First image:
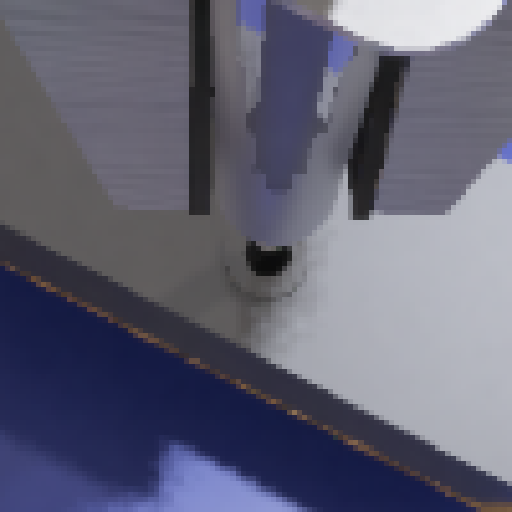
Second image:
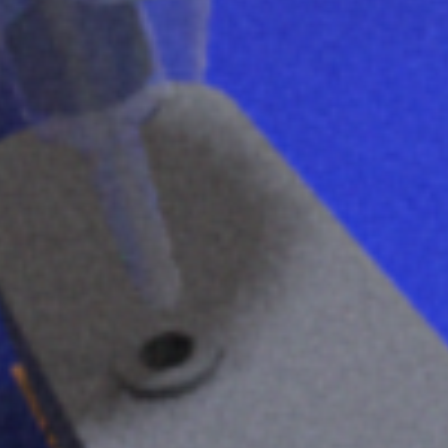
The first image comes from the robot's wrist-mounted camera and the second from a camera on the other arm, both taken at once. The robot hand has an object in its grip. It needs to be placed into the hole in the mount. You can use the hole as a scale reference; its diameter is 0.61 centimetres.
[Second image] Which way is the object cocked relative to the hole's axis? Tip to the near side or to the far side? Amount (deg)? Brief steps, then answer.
If it were straight, the object would be seen about 53° from end-on
It's seen about 54° from end-on
Its rear end leans 54 - 53 = 1° to the far side, so its tip points to the near side
=> 1° to the near side
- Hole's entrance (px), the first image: (267, 253)
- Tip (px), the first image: (270, 232)
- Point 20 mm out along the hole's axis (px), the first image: (275, 216)
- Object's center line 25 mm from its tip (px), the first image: (277, 177)
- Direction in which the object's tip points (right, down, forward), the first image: [0.01, -0.05, 1.00]
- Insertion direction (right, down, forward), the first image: [0.00, -0.05, 1.00]
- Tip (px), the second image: (160, 296)
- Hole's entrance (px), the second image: (166, 351)
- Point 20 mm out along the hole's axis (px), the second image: (115, 193)
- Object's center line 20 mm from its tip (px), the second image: (105, 129)
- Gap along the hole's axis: 6.4 mm
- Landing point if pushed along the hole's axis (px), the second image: (175, 343)
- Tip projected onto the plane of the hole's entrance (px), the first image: (268, 243)
